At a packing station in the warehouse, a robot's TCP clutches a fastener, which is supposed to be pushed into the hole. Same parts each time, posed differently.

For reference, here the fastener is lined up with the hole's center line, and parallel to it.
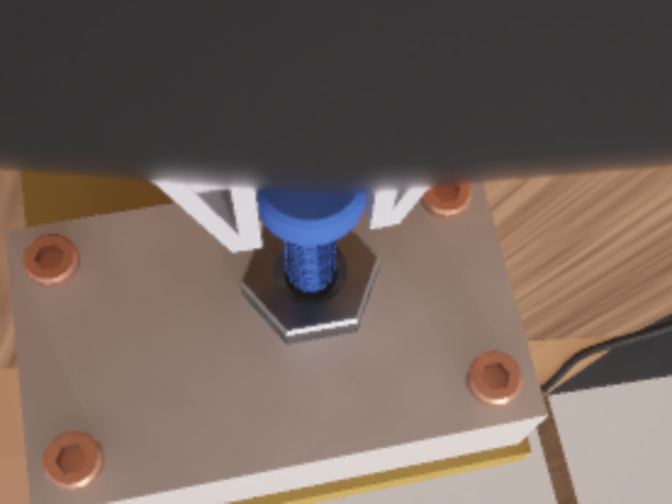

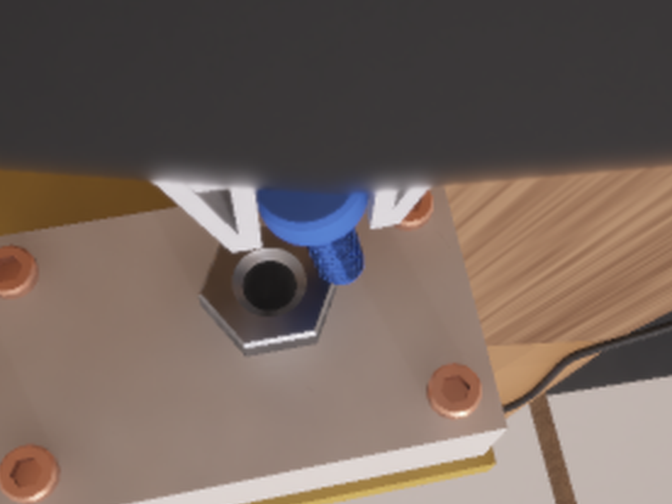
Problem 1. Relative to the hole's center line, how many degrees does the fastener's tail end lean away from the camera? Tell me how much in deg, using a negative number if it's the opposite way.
-2
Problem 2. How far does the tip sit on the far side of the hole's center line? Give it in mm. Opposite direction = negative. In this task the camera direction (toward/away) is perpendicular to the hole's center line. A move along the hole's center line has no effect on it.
2.0
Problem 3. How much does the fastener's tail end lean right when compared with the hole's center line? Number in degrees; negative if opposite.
-10
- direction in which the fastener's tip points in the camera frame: [0.11, 0.30, 0.95]

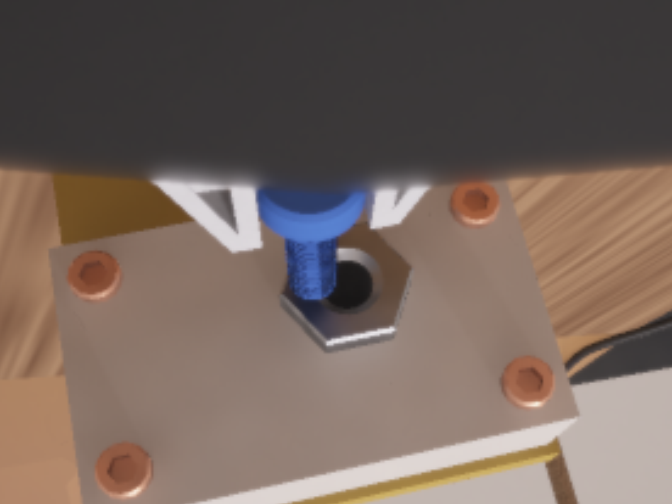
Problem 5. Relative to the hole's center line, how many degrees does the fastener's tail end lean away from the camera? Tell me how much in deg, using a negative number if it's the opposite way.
4
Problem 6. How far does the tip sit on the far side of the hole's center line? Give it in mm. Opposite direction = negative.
-1.3
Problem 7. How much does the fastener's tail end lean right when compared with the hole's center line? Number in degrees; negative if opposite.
-1
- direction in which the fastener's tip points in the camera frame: [-0.04, 0.39, 0.92]

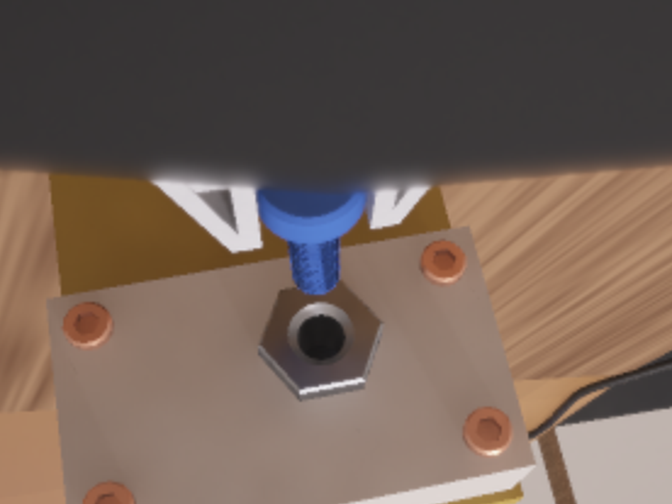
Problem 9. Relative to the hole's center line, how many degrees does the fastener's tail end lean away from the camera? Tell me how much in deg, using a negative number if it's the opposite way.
0
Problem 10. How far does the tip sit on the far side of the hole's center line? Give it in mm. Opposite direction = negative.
2.5
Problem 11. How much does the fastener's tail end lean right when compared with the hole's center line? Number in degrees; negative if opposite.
-2
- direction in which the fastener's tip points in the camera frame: [-0.02, 0.36, 0.93]

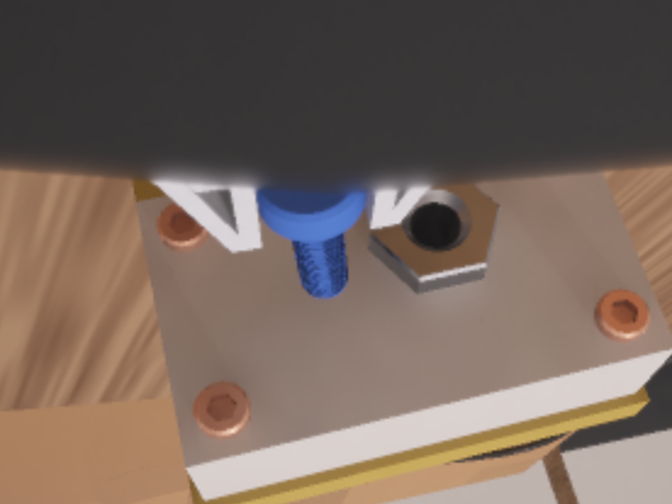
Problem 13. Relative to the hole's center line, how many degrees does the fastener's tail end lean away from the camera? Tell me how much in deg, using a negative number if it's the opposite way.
-1
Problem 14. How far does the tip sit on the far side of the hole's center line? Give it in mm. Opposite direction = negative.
-9.7
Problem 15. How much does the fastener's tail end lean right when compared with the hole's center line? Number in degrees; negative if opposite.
-3
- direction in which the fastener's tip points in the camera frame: [0.02, 0.39, 0.92]
